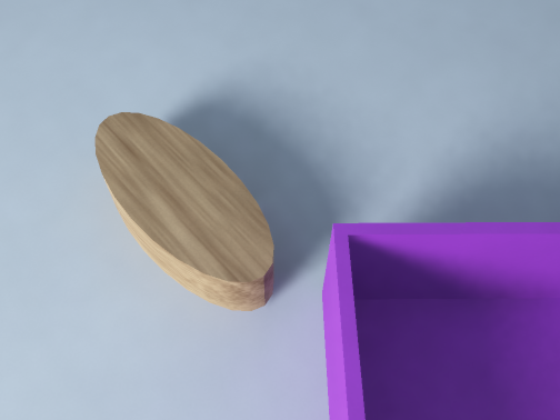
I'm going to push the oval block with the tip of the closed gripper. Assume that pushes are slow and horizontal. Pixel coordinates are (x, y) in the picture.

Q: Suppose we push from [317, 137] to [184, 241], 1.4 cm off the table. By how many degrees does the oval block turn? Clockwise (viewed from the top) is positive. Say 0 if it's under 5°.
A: 43
